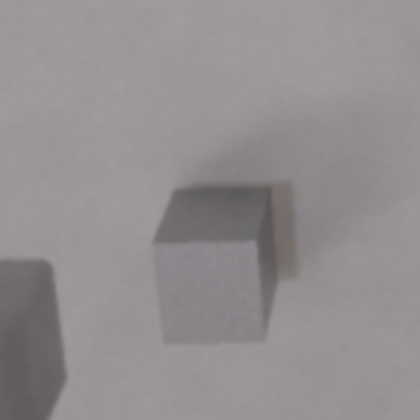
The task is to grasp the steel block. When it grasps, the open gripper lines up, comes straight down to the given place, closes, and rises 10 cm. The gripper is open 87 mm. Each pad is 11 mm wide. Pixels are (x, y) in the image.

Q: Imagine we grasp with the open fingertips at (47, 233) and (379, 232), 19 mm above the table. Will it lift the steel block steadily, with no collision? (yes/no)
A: yes
